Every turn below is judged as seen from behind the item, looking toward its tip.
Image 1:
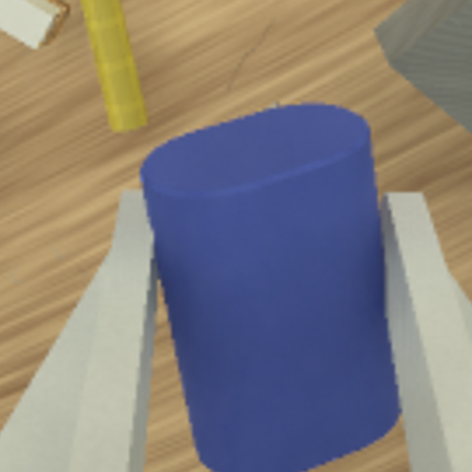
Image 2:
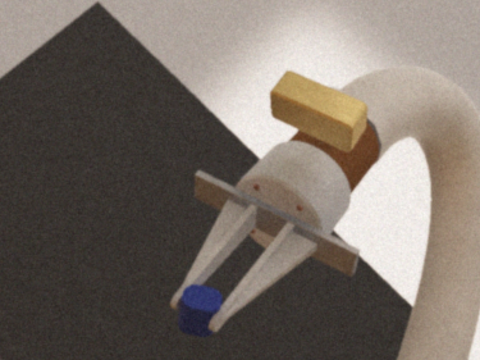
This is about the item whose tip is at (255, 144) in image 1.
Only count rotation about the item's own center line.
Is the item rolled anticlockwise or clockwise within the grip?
Clockwise

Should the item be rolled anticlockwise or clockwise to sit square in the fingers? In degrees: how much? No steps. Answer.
22 degrees anticlockwise
